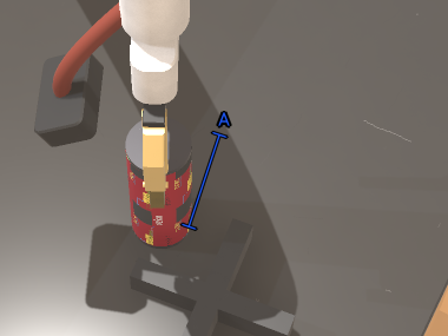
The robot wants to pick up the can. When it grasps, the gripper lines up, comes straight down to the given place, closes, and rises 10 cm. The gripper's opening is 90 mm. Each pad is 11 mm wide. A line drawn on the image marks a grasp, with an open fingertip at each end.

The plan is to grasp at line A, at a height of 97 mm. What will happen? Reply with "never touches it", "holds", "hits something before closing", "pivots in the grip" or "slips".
never touches it
